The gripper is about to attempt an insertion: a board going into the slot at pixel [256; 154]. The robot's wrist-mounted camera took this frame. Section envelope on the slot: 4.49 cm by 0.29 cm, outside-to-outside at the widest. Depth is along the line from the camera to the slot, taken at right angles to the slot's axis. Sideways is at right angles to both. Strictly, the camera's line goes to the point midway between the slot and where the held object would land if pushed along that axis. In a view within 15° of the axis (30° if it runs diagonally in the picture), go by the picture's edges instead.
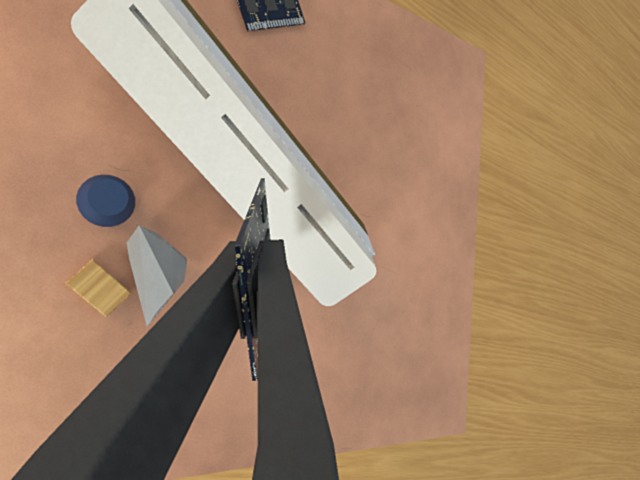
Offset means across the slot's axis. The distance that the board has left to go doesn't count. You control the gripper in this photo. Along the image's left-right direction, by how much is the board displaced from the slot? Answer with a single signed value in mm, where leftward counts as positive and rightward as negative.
-15.7 mm
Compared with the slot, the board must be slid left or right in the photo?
Left
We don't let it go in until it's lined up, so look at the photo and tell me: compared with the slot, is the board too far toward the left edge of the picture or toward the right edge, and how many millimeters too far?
Toward the right edge, 15.7 mm
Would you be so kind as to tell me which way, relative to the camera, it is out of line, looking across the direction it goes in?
Away from the camera
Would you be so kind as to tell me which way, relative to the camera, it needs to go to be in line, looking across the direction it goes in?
Toward the camera
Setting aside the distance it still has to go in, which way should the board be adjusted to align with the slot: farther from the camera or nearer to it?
Nearer
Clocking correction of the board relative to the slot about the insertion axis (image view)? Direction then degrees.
CCW 35.5 deg
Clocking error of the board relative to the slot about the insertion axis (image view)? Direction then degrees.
CW 35.5 deg
